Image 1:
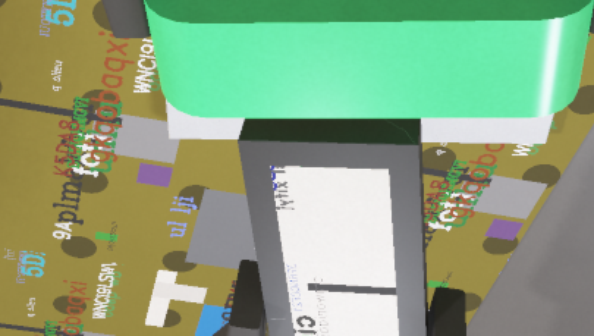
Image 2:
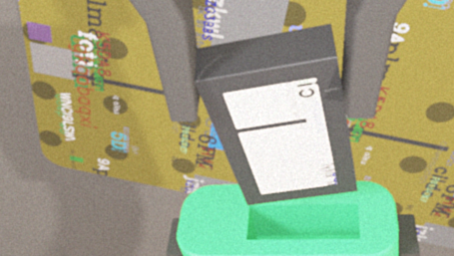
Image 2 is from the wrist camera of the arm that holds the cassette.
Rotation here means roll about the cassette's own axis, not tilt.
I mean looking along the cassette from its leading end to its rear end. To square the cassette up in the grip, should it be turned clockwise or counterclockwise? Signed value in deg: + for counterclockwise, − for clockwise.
2.6

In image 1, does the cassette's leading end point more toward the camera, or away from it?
toward

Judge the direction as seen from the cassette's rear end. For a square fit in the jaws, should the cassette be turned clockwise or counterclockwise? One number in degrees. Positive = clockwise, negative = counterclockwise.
2.6

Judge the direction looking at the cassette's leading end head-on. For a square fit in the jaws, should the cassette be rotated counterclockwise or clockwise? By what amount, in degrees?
counterclockwise, 2.6°
